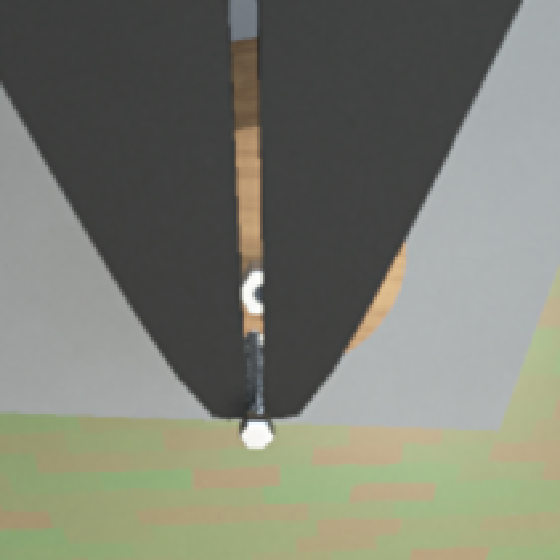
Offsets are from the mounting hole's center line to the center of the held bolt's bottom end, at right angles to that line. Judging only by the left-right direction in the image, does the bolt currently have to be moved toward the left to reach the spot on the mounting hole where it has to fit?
No
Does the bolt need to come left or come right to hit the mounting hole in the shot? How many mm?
Right, 3 mm
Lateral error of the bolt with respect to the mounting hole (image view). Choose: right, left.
Left
